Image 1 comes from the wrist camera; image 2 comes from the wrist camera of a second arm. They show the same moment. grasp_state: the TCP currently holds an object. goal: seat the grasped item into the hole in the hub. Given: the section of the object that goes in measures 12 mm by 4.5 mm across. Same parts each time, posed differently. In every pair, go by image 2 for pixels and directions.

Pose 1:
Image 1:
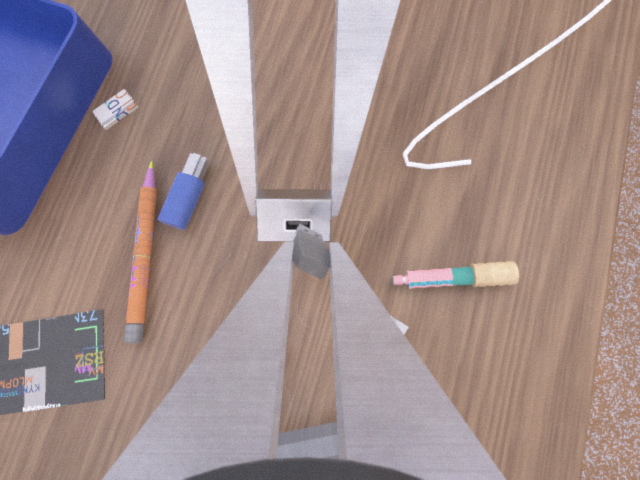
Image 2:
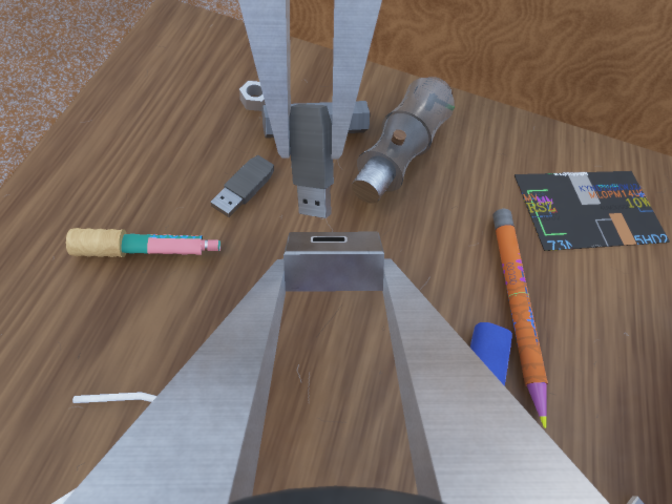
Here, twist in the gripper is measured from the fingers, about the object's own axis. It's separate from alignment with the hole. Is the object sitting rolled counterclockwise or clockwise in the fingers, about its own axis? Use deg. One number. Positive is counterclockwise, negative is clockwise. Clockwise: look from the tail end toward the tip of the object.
-27
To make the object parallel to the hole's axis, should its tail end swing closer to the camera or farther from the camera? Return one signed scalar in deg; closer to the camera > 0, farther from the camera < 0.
-5
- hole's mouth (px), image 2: (328, 239)

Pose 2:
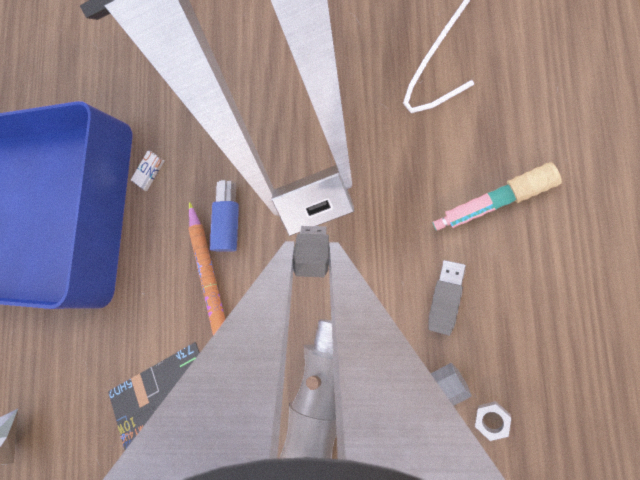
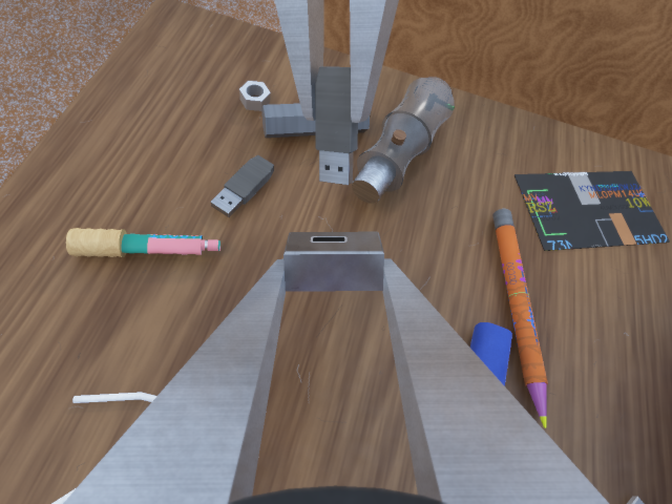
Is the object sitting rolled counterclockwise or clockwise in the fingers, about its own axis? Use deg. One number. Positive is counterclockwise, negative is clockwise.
0
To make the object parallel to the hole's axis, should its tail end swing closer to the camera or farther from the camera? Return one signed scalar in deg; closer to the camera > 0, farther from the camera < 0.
-2
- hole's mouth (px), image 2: (328, 239)

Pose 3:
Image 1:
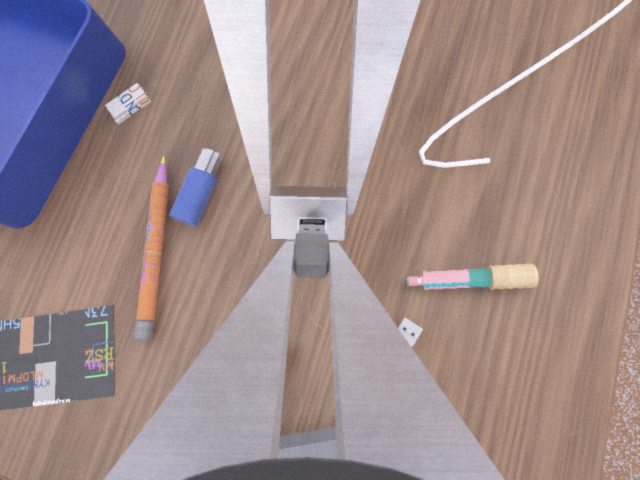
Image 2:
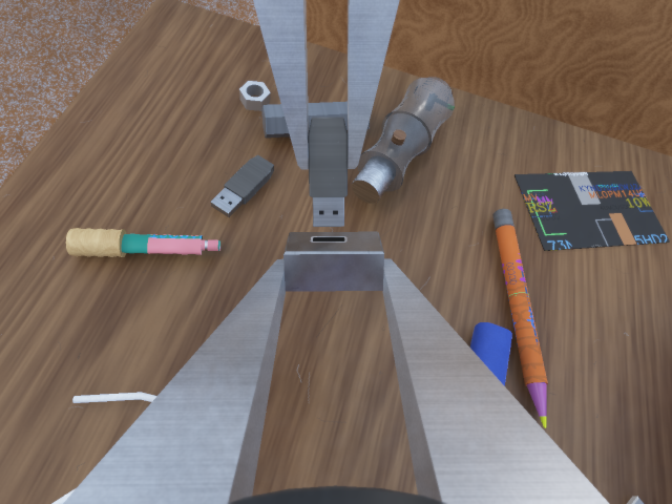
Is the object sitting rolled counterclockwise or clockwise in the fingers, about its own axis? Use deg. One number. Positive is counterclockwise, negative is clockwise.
0
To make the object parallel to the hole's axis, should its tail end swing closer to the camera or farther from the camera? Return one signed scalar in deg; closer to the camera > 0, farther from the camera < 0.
0
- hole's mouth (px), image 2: (328, 239)
